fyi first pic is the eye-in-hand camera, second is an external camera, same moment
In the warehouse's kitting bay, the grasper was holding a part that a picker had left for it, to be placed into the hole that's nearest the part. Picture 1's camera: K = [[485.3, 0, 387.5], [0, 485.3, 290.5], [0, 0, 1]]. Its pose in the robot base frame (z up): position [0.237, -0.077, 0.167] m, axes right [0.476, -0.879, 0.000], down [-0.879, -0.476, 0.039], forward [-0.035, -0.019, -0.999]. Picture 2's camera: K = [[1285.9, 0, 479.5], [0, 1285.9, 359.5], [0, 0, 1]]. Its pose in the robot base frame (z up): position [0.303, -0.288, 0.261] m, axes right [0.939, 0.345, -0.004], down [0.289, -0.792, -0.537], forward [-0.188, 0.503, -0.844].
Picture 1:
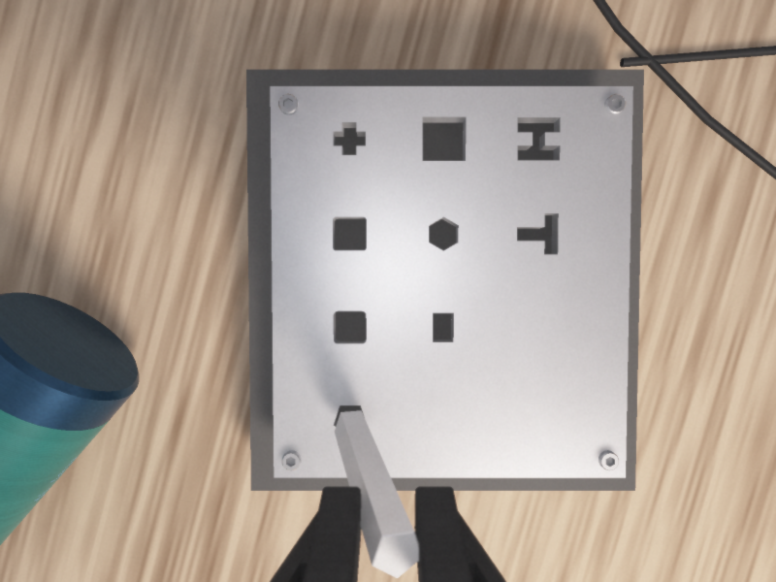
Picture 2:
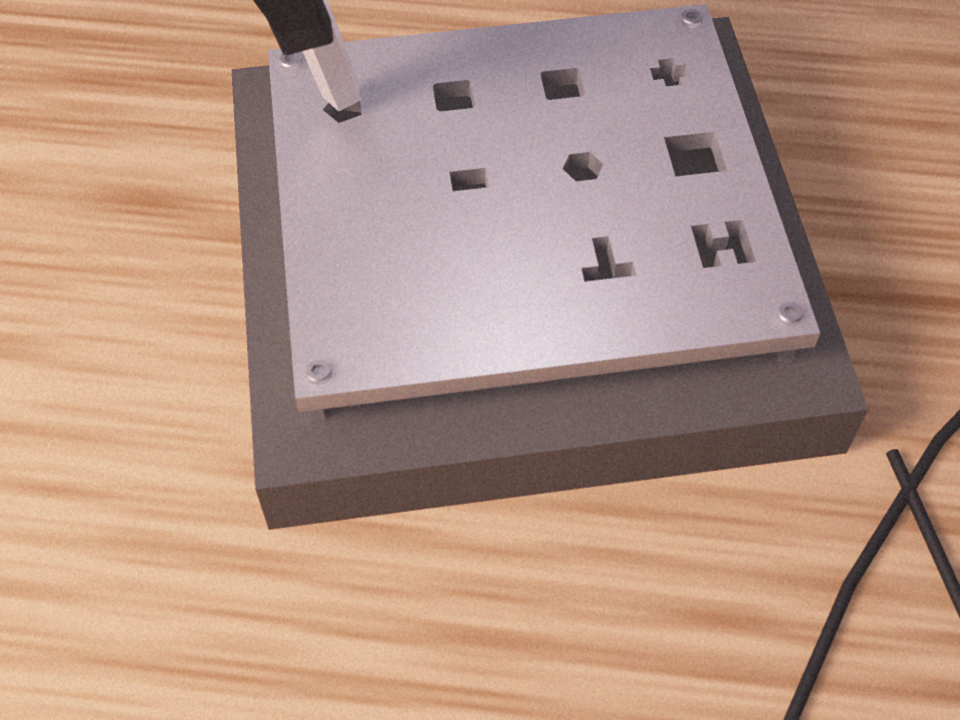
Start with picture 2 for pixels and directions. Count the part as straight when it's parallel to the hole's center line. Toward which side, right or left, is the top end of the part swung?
left
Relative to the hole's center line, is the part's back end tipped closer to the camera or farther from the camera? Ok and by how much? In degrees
Closer, 13°
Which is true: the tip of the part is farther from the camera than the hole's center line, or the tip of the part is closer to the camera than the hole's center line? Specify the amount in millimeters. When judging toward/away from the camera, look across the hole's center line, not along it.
Closer, 0.6 mm
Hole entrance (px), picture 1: (350, 419)
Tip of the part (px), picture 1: (350, 424)
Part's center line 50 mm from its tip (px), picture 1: (392, 539)
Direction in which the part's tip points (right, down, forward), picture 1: [-0.23, -0.17, 0.96]
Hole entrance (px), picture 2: (343, 107)
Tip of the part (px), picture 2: (343, 93)
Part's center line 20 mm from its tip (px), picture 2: (325, 49)
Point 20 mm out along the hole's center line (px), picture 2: (335, 48)
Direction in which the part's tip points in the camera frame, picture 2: [0.10, 0.31, 0.95]
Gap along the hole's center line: 5.6 mm
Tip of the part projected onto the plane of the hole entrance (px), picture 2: (345, 109)
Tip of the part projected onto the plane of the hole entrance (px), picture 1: (352, 418)
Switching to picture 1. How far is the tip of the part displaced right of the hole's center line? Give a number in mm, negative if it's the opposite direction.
0.5
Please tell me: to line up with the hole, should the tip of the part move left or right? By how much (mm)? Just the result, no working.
Left, 0.5 mm
